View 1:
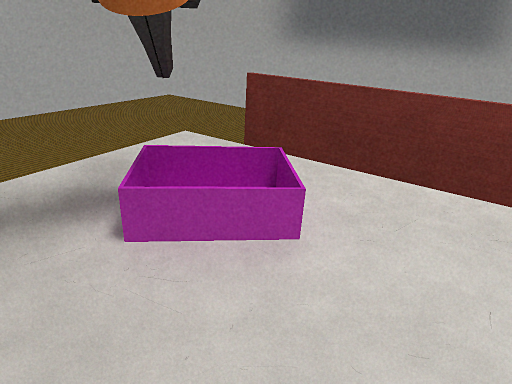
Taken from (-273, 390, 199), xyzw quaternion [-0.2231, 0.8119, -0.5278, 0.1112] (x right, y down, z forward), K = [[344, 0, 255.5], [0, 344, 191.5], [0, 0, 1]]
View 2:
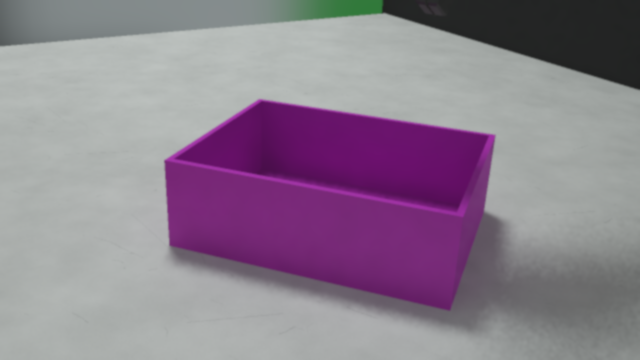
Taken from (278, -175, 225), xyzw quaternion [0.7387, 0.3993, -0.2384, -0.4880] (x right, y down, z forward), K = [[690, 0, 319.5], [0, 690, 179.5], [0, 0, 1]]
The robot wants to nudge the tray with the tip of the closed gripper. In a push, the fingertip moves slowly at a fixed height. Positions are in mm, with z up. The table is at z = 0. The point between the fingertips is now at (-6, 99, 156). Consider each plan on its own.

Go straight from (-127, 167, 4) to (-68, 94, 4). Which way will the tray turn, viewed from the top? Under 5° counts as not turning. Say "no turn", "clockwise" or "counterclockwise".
no turn

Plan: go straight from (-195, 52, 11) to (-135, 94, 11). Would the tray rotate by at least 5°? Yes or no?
Yes

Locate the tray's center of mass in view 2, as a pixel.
(338, 199)

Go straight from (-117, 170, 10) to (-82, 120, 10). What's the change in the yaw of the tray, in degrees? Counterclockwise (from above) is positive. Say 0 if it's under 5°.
0

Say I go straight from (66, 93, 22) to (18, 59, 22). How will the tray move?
It slides, and turns clockwise by about 10° (seen from above).

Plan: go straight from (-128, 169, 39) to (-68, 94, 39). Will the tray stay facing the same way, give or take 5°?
Yes.
